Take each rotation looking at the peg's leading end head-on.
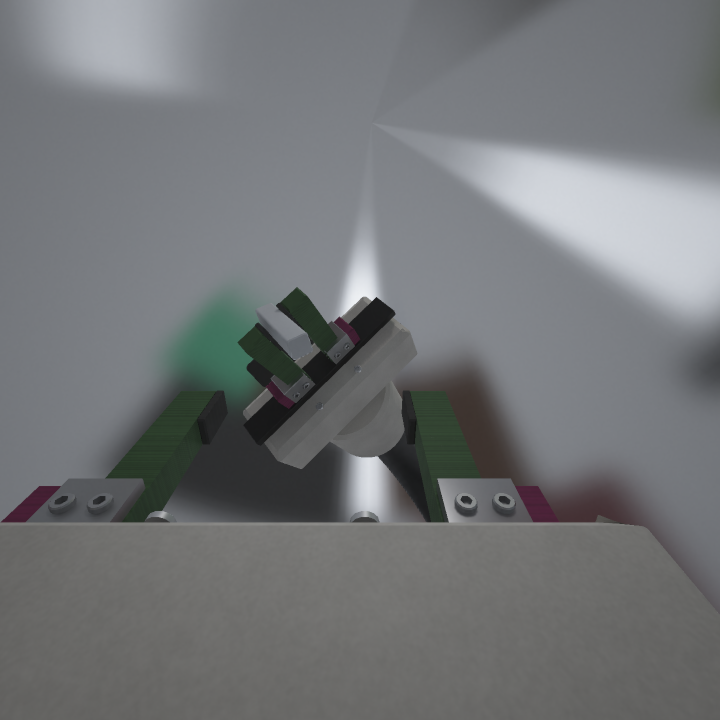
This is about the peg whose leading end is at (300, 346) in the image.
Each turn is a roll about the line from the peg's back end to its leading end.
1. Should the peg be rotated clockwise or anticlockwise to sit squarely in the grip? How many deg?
Anticlockwise, 21.1°
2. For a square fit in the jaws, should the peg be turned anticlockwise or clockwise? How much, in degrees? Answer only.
Anticlockwise, 21.1°
